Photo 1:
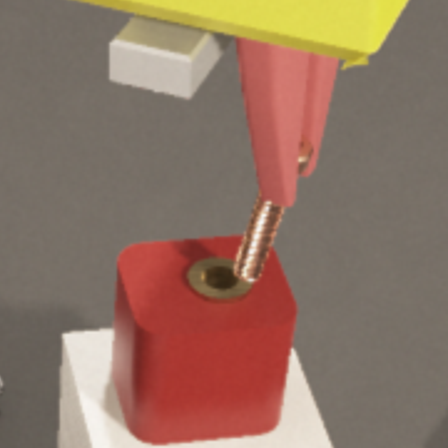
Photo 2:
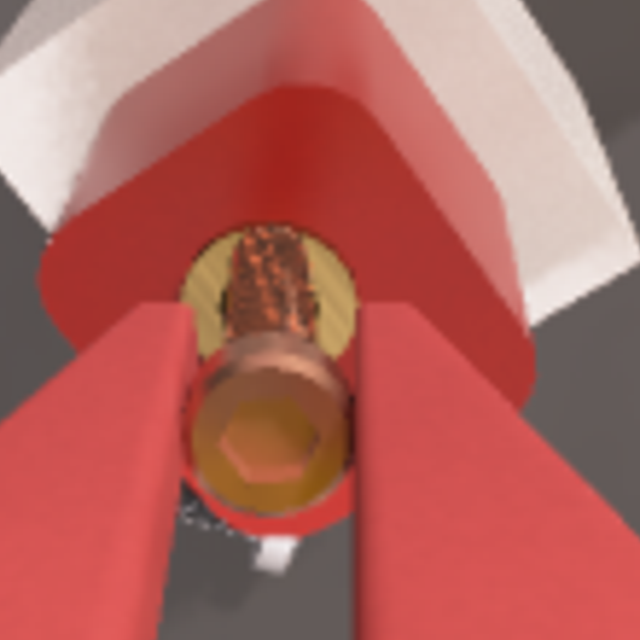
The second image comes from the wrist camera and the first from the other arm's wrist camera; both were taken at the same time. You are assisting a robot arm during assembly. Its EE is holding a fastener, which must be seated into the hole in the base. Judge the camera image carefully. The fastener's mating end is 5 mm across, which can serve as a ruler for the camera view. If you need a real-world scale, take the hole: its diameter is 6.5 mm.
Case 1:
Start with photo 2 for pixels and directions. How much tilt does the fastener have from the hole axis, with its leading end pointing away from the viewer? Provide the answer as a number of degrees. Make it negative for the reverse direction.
10
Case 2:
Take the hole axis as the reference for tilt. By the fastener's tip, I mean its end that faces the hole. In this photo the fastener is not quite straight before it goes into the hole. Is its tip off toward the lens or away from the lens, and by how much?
Away from the lens, 10°
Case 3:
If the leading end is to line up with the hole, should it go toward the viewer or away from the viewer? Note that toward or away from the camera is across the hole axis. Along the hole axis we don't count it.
away
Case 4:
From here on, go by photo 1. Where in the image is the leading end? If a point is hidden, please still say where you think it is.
[247, 272]
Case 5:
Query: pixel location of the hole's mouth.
[220, 277]
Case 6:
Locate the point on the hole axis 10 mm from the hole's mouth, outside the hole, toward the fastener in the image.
[225, 232]
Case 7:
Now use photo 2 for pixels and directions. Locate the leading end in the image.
[270, 262]
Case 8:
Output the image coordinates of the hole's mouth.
[269, 308]
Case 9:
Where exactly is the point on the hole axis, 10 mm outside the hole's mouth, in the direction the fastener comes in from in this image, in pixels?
[260, 384]
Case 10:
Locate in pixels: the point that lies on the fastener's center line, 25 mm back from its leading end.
[270, 402]
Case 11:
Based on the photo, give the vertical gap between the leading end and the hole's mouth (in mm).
3 mm
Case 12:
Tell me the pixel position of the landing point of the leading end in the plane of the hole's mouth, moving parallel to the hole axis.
[273, 241]
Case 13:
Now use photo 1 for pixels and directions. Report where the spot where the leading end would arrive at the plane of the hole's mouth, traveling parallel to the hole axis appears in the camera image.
[245, 286]
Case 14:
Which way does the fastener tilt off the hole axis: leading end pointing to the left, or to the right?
left
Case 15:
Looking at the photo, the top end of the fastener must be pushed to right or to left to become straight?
left
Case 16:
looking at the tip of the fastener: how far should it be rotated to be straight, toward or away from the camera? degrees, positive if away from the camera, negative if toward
-6°
